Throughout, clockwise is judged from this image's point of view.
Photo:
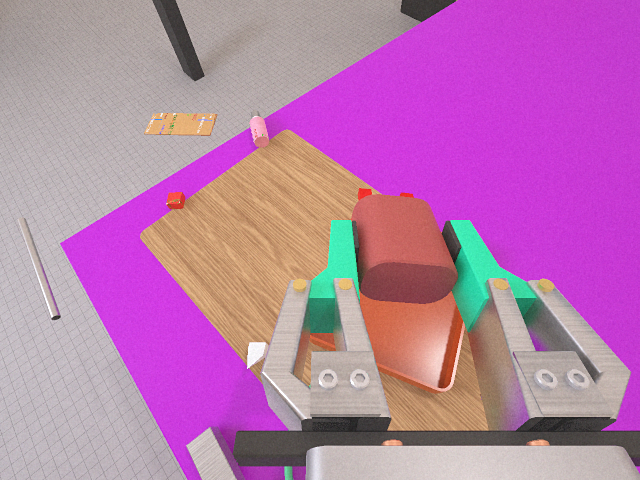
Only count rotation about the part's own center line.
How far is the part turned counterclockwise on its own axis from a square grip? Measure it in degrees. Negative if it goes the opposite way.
-7
